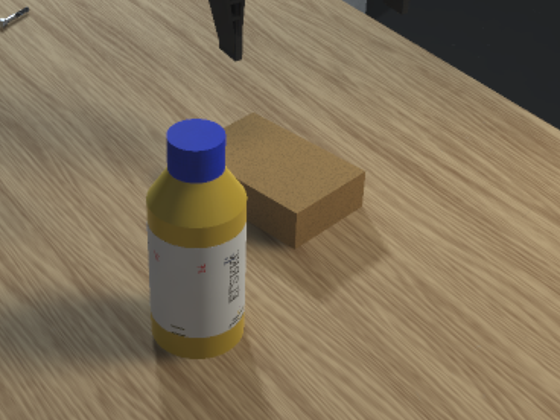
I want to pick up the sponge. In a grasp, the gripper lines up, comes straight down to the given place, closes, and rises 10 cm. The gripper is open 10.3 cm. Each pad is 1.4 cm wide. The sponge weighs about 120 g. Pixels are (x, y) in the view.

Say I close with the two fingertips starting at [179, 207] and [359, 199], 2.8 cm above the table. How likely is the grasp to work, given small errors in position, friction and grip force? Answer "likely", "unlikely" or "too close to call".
unlikely
